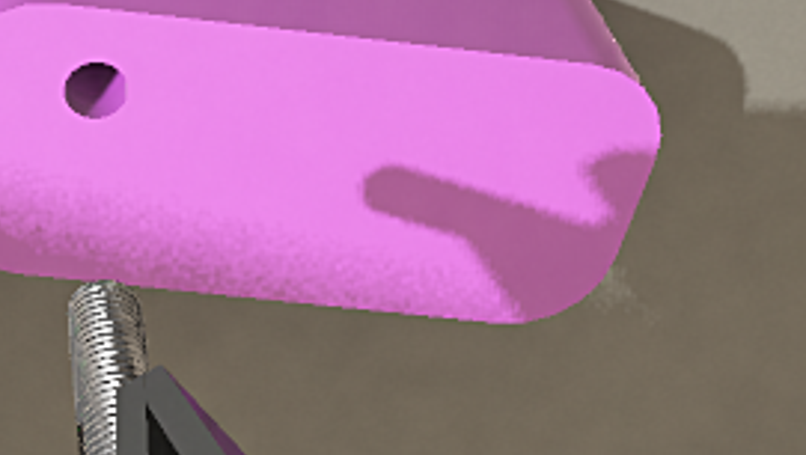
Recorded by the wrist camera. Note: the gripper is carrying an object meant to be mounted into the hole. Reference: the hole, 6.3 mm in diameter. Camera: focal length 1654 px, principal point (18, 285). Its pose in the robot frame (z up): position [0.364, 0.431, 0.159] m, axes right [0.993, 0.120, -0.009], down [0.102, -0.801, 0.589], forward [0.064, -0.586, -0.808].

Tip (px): (104, 308)
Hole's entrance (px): (95, 90)
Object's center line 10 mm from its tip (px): (112, 386)
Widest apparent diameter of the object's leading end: 73 px
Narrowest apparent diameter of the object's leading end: 58 px
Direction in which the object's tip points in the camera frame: [-0.02, -0.57, 0.82]
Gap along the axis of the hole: 35.7 mm
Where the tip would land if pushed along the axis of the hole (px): (92, 87)
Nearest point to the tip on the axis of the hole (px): (109, 312)

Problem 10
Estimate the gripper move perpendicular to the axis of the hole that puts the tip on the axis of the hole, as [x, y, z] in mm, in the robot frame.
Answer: [0.4, -0.3, 0.0]

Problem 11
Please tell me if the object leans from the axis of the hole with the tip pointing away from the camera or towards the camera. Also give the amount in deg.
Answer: Away, 1°

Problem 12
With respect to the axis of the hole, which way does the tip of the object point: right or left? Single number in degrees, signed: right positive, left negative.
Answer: -2

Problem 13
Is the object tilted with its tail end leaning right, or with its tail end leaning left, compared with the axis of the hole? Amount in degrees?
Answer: Right, 2°

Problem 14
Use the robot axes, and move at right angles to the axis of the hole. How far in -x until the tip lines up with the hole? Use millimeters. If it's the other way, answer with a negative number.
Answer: -0.4

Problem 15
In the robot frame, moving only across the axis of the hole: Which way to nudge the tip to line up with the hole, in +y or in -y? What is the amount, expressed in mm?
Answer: -y, 0.3 mm
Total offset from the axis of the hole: 0.5 mm
